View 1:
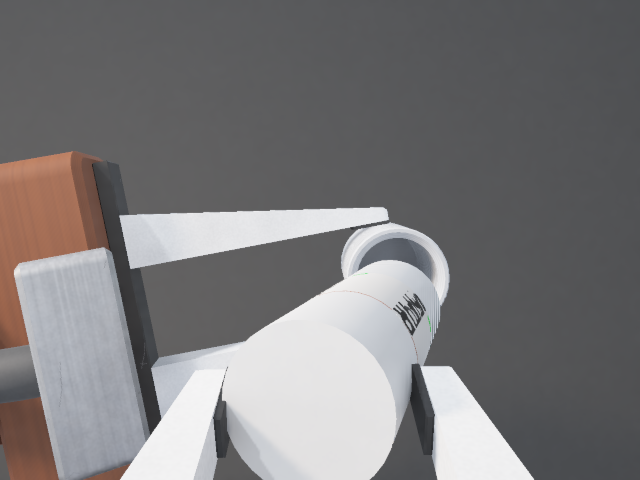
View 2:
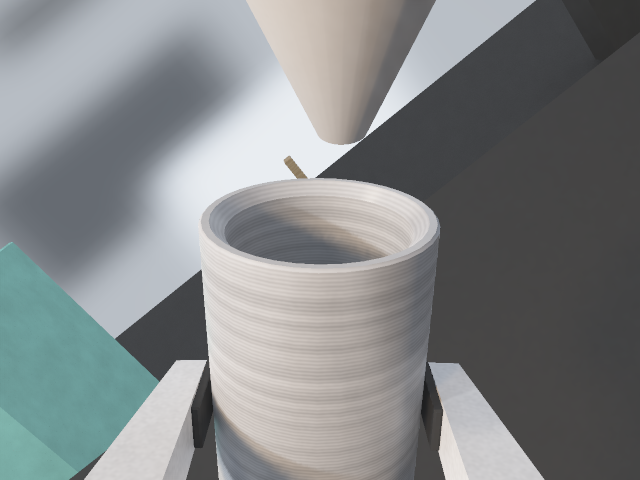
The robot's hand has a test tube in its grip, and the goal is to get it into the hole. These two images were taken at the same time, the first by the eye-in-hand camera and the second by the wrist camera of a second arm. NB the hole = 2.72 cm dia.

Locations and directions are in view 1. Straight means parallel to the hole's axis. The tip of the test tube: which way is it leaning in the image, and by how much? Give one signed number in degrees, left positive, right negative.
-16°

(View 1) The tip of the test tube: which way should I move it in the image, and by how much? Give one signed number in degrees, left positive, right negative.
16°

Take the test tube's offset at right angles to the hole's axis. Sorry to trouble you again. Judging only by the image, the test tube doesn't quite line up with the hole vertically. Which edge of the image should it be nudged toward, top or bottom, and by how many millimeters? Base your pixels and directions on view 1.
Top, 3 mm
